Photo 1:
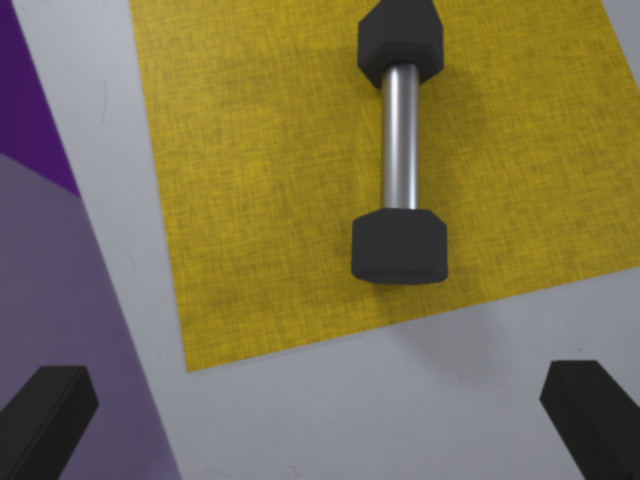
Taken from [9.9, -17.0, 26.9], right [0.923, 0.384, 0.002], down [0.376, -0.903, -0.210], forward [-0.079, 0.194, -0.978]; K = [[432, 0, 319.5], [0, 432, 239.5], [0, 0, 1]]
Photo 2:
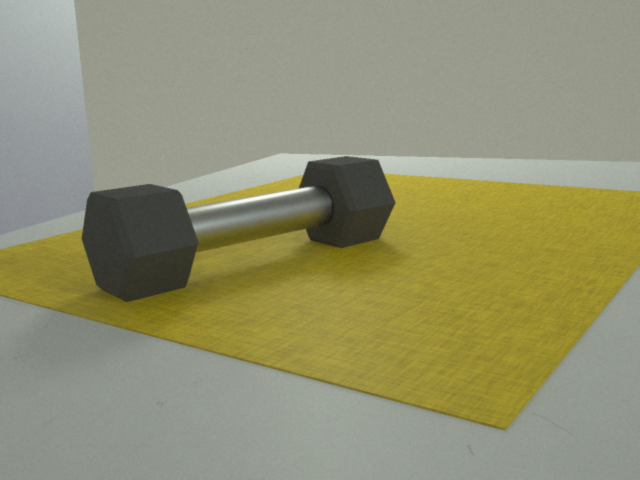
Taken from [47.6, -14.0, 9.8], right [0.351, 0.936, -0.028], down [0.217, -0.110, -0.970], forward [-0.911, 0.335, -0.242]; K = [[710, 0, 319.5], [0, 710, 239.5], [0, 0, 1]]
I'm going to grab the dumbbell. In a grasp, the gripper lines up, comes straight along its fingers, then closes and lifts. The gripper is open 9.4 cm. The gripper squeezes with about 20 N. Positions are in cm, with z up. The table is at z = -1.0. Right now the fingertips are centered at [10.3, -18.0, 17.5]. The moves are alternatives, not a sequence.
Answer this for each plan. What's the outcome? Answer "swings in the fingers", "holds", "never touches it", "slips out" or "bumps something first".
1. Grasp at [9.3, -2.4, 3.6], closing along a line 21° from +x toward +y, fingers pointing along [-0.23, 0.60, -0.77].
never touches it
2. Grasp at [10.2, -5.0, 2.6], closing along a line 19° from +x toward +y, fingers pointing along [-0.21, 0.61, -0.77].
slips out
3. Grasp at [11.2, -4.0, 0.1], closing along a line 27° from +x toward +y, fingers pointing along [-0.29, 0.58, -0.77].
holds
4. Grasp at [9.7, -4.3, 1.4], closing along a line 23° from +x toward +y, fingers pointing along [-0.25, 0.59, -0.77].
holds
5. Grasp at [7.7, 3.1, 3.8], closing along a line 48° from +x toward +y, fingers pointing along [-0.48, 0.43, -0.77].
slips out
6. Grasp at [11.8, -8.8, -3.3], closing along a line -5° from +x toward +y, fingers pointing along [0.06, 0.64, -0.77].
bumps something first
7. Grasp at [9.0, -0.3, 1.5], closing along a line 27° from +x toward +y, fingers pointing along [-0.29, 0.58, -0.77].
swings in the fingers
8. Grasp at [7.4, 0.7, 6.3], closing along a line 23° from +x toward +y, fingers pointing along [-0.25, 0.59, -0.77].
never touches it
